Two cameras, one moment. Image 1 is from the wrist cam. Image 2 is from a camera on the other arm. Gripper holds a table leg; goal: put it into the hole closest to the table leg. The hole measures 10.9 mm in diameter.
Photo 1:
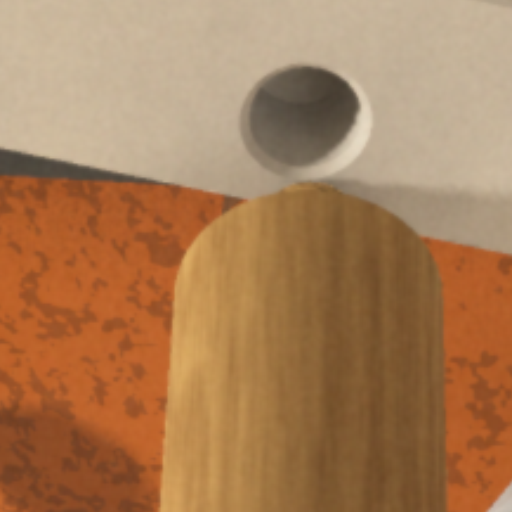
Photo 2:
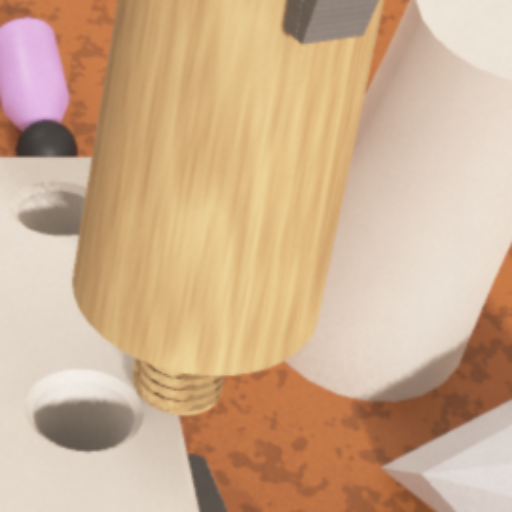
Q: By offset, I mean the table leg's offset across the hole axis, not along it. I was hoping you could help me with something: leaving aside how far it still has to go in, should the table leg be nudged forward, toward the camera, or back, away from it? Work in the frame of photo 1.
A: forward

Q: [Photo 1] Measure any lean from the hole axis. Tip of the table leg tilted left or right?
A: Right

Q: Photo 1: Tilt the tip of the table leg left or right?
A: Left
